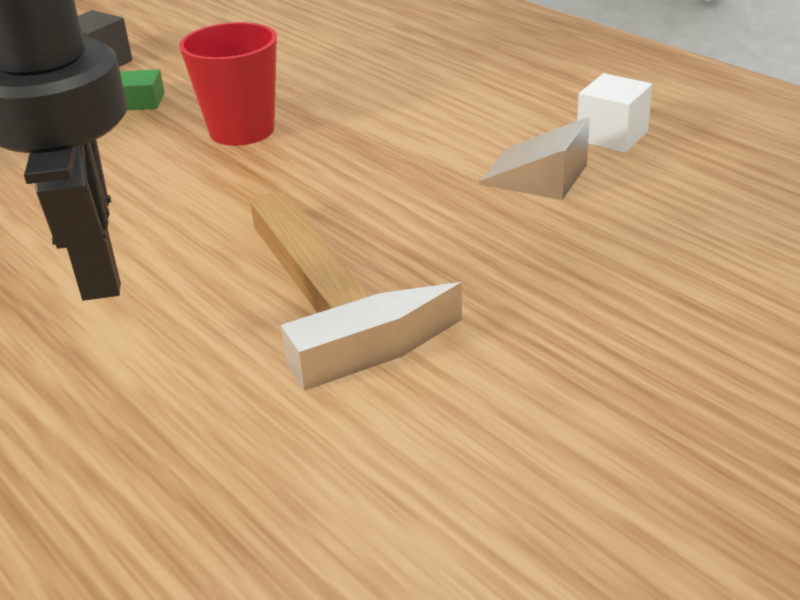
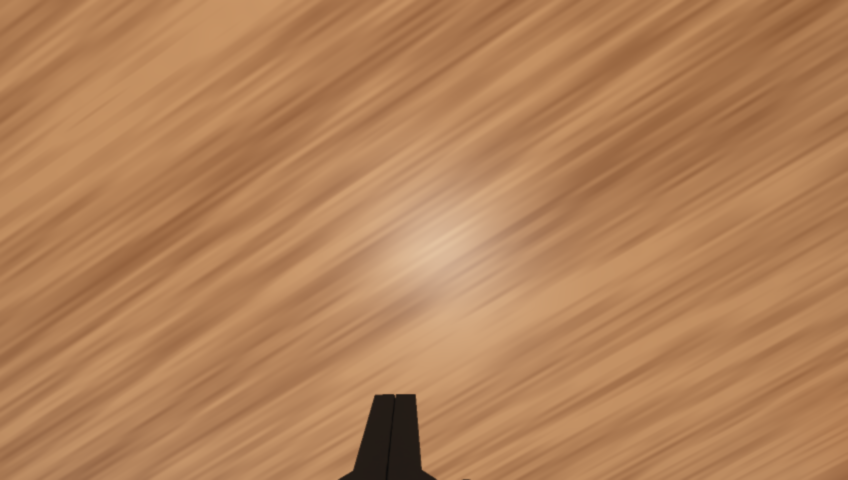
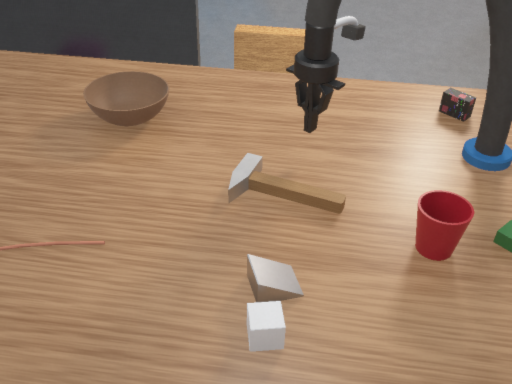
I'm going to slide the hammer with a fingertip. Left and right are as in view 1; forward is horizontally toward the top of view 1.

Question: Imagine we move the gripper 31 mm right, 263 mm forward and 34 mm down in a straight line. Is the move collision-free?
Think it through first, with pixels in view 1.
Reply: Path of the gripper's tip: [101, 291] to [223, 140]
Height above the table: 50 mm to 16 mm
After 246 mm, a finger hits the cup at [218, 58].
Answer: No
